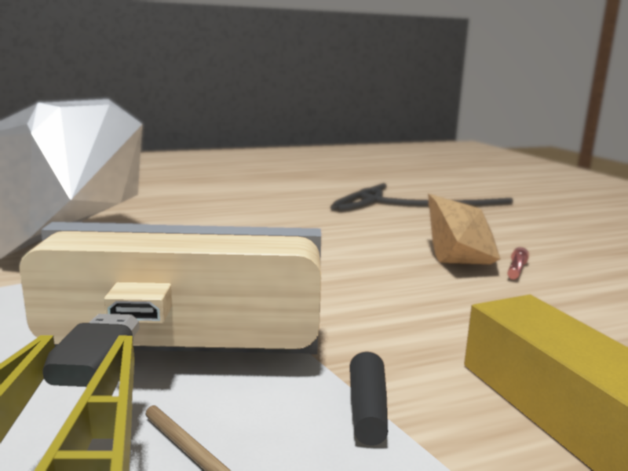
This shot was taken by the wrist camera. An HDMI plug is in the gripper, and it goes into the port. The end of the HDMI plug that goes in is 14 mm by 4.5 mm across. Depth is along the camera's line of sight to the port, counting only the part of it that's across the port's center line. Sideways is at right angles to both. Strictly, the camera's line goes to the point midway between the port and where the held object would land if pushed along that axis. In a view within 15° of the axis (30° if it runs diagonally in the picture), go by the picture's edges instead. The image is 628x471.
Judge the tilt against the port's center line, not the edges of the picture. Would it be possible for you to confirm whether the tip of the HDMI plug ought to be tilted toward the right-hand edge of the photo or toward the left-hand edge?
It ought to be tilted toward the left-hand edge.
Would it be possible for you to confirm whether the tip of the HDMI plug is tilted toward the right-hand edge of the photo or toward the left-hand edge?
It is tilted toward the right-hand edge.
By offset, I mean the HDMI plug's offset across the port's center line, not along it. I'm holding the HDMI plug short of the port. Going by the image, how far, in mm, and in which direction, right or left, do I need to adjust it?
2.7 mm, right
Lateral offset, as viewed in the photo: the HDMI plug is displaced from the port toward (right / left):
Left
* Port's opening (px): (133, 310)
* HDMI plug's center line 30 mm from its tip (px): (71, 373)
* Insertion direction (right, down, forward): [-0.01, -0.30, 0.95]
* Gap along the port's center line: 7.0 mm
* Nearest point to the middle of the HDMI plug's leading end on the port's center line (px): (126, 321)
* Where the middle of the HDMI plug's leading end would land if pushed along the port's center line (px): (123, 310)
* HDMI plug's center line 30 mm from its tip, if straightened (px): (76, 377)
